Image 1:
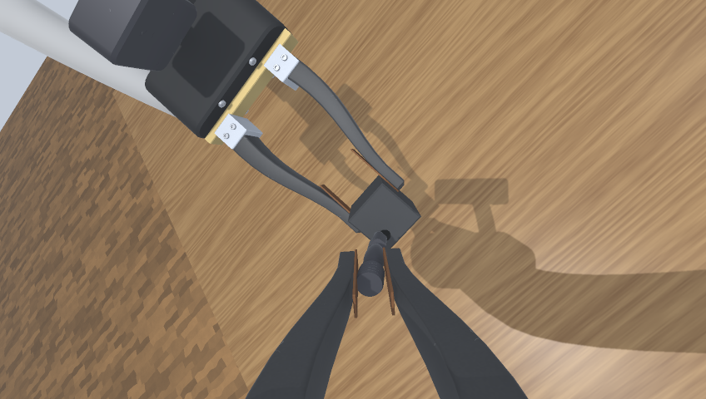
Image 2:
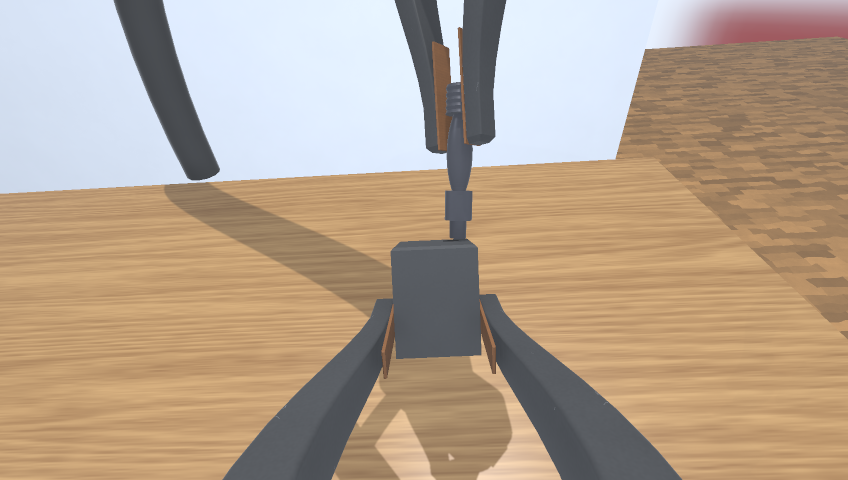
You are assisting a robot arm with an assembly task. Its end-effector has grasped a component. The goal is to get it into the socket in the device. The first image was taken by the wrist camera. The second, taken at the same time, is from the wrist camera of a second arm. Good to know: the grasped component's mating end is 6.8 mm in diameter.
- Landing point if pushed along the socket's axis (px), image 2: (457, 240)
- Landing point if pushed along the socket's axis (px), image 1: (378, 235)
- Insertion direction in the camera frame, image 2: [0.04, 1.00, 0.07]
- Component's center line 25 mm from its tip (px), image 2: (459, 176)
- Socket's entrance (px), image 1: (384, 235)
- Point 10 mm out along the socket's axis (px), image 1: (385, 241)
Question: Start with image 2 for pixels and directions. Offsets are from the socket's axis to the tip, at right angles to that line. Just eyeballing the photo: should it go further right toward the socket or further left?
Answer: It should go further left.
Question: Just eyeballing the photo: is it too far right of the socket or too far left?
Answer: It's too far right.
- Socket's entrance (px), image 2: (451, 240)
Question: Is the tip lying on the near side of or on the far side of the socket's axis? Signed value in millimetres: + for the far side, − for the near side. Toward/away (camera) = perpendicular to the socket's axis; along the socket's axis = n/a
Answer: -2.3
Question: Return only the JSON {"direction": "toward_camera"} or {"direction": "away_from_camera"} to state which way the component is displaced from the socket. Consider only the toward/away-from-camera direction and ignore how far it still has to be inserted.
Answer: {"direction": "toward_camera"}
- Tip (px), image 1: (378, 236)
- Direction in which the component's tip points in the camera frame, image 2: [-0.01, 0.99, 0.15]
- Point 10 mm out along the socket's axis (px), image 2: (450, 216)
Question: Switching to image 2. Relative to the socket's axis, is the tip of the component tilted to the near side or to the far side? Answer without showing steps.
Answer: Far side
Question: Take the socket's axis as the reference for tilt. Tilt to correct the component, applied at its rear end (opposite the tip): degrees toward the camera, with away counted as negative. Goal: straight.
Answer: -4°
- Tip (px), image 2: (457, 237)
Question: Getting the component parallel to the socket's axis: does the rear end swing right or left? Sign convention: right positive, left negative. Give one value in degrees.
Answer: -4
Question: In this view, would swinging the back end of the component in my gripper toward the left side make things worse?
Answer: No
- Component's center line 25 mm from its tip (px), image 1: (375, 252)
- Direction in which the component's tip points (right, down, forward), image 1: [0.13, -0.21, 0.97]
